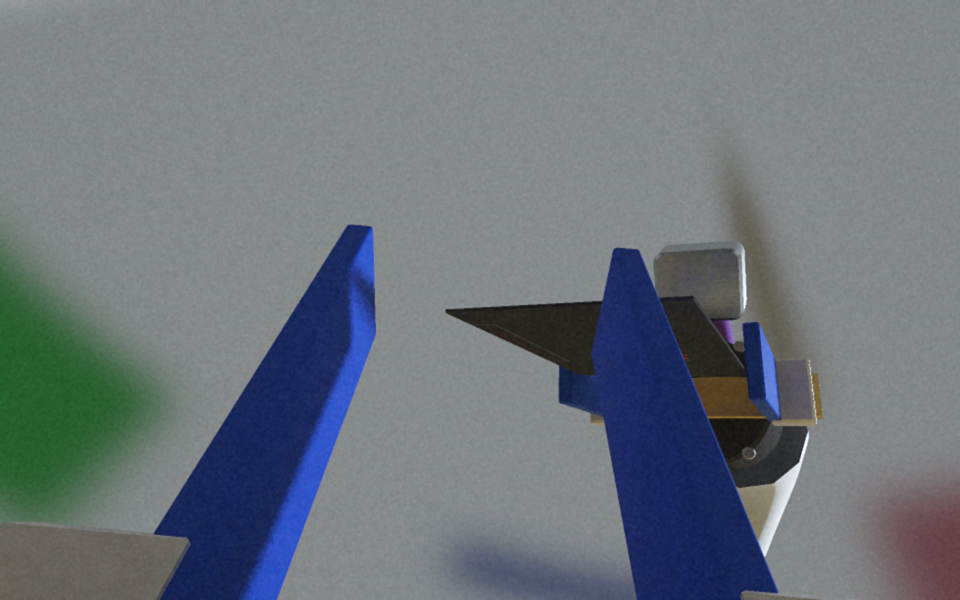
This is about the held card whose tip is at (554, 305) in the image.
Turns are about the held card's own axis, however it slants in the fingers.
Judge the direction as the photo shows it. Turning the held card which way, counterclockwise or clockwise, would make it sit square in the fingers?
counterclockwise
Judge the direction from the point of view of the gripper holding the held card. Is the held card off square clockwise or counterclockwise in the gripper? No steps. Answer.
counterclockwise
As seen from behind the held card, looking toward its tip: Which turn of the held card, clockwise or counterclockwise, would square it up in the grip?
clockwise
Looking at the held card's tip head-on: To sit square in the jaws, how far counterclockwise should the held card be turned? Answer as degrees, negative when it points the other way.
3
